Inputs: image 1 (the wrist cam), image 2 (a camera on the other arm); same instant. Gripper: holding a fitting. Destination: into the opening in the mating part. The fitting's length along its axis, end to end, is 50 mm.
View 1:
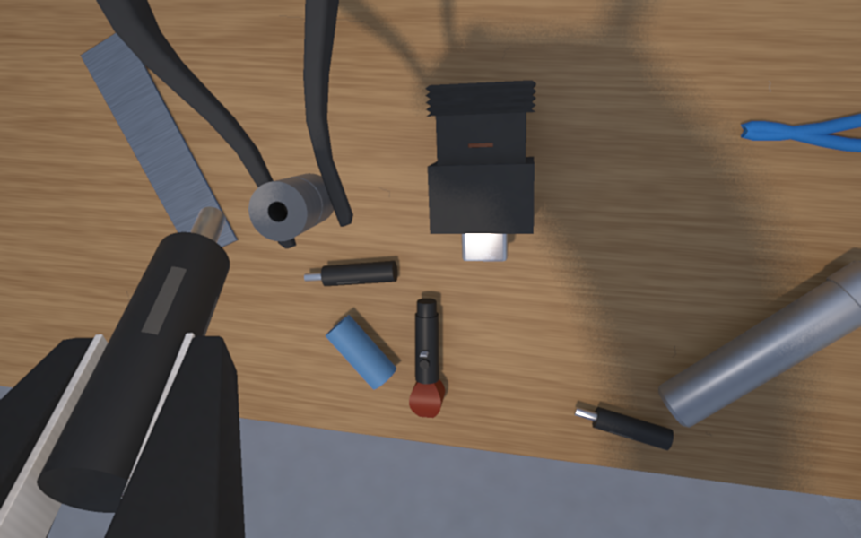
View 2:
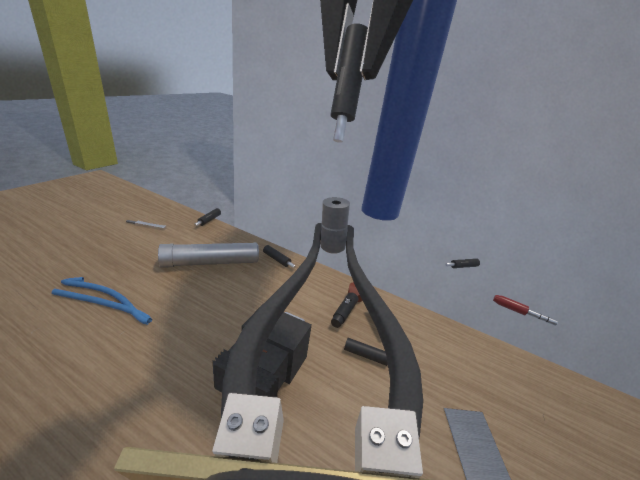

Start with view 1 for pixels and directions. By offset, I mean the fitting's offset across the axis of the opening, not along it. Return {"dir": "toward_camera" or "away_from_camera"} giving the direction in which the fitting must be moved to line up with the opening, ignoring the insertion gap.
{"dir": "away_from_camera"}
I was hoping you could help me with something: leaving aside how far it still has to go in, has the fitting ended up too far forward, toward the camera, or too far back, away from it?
forward
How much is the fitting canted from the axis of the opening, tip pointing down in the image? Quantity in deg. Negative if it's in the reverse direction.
-30
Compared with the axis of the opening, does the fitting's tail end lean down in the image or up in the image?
down
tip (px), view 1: (212, 216)
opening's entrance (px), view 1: (277, 211)
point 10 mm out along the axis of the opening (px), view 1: (261, 218)
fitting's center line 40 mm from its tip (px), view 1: (125, 415)
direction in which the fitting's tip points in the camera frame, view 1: [-0.01, -0.69, 0.72]
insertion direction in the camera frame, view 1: [0.09, -0.24, 0.97]
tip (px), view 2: (338, 140)
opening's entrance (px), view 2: (336, 202)
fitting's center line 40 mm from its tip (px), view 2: (354, 53)
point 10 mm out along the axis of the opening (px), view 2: (337, 183)
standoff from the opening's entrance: 31.6 mm
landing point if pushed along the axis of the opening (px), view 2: (333, 204)
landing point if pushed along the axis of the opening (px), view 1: (276, 196)
